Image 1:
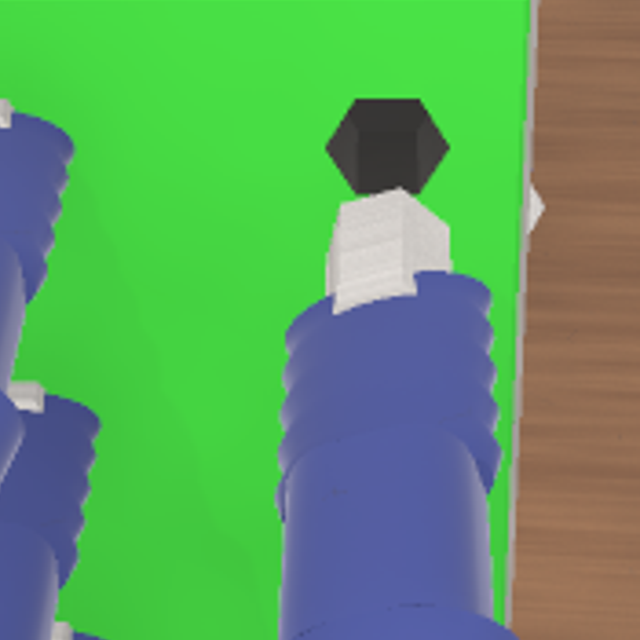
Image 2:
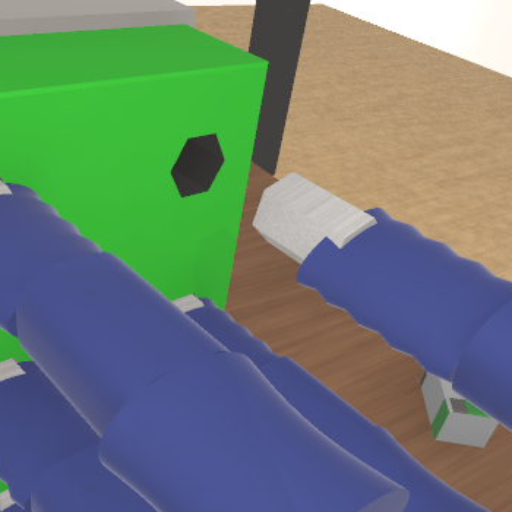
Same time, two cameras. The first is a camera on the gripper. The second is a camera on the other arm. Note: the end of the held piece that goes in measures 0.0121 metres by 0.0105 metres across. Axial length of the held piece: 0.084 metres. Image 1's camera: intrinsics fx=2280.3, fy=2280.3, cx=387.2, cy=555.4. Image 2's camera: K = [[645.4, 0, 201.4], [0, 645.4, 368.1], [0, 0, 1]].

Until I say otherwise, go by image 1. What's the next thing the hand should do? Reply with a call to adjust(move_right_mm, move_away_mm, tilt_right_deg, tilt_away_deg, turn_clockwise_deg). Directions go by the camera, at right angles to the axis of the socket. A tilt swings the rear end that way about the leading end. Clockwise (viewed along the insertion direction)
adjust(0.0, 1.5, 0, 0, 17)
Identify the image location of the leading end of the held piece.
[387, 240]
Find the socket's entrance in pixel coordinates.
[387, 147]
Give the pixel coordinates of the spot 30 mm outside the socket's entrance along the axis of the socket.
[387, 307]
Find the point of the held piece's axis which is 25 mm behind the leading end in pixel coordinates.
[387, 391]
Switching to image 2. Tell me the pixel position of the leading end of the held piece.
[278, 207]
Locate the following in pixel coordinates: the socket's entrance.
[198, 166]
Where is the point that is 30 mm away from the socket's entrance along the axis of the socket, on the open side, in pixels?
[318, 241]
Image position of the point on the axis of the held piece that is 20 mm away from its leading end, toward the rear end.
[373, 265]
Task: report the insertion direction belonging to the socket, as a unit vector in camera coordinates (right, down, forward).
[-0.63, -0.56, 0.54]
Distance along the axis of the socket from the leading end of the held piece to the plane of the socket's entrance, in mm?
21 mm
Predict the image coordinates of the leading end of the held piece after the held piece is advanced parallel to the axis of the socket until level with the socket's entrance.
[199, 158]
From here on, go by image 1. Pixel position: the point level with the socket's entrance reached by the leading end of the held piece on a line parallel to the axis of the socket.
[387, 134]
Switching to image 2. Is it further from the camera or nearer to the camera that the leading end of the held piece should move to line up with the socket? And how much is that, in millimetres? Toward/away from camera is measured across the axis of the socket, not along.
1 mm further
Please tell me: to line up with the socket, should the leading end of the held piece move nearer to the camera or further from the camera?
further
